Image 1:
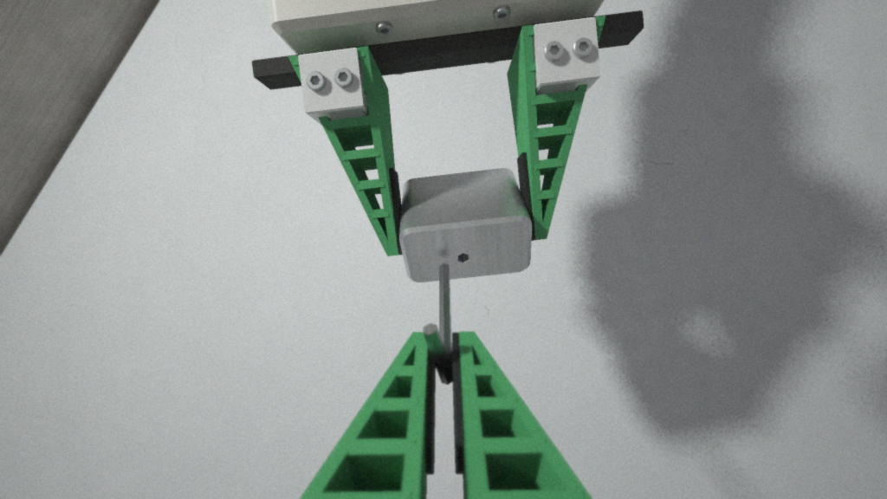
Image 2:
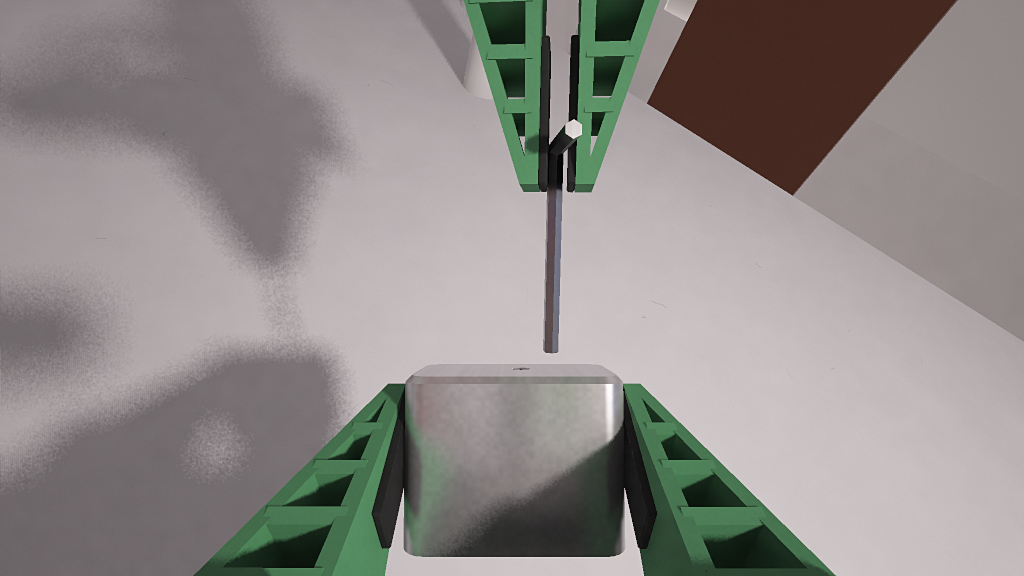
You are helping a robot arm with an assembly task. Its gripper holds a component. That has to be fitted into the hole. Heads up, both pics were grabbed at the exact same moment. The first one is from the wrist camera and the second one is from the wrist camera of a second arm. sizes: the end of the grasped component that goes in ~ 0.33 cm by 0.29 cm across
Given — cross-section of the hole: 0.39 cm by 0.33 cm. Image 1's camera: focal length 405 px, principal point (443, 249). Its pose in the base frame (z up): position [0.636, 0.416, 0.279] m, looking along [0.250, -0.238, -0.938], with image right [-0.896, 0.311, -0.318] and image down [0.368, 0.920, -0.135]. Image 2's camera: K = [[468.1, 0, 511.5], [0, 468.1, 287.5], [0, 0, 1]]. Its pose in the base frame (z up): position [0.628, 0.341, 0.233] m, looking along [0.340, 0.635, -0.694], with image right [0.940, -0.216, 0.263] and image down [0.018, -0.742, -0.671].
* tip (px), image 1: (444, 266)
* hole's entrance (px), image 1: (463, 258)
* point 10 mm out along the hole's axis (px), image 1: (465, 279)
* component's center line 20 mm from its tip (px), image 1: (445, 310)
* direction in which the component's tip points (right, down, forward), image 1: [-0.01, -0.55, 0.84]
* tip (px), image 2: (550, 352)
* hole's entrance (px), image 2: (520, 368)
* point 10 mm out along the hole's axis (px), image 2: (520, 320)
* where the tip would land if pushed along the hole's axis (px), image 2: (550, 368)
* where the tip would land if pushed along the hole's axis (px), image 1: (443, 259)
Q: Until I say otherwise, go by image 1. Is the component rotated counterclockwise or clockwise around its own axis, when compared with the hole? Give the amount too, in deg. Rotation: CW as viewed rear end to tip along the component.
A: Hard to tell from this view: somewhere between 15° clockwise and 15° counterclockwise. A closer look or another angle would help.
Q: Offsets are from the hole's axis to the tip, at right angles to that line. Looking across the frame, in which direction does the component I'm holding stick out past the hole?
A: To the left.
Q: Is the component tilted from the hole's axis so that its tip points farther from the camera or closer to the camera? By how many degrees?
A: 6° farther
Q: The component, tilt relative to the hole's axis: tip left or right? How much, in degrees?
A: 1° right
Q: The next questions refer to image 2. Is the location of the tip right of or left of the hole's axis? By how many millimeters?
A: 6 mm right
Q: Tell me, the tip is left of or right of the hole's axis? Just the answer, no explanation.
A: right
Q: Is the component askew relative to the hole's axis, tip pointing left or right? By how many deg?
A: 2° left
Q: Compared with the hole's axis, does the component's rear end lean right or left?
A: right
